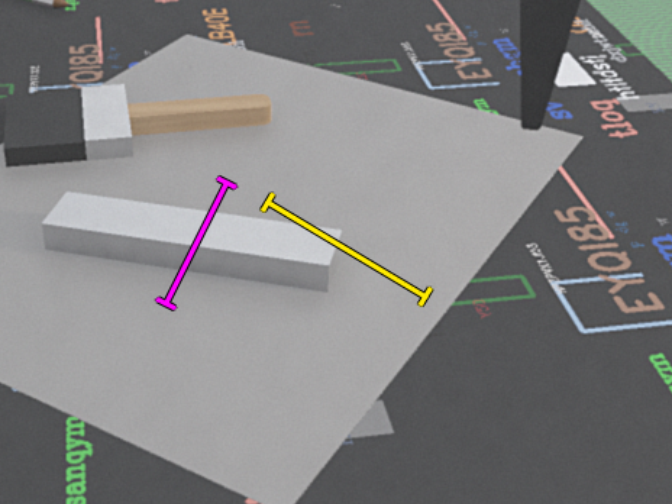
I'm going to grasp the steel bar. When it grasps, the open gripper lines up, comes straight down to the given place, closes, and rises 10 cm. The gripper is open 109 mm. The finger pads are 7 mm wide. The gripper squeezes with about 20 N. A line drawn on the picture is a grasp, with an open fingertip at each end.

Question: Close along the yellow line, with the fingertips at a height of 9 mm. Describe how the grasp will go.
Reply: It slips out as the fingers close.
